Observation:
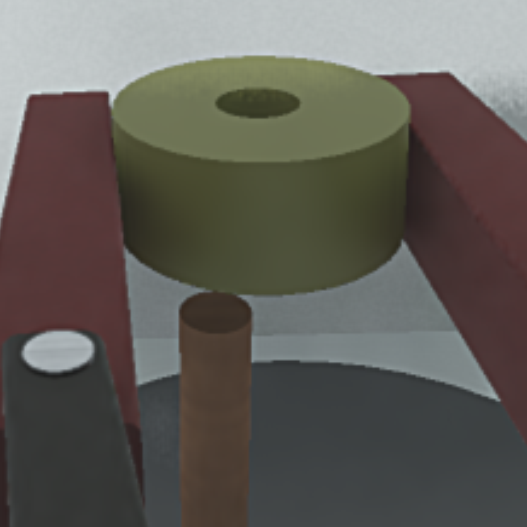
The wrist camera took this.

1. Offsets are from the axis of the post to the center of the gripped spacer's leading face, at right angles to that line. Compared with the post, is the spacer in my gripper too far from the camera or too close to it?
It's too far from the camera.

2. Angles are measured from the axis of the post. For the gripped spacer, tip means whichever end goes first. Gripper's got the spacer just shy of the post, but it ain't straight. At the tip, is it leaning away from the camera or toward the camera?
Toward

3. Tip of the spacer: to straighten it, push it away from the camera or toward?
Away

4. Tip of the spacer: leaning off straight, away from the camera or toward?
Toward

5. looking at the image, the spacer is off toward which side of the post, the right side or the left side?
the right side
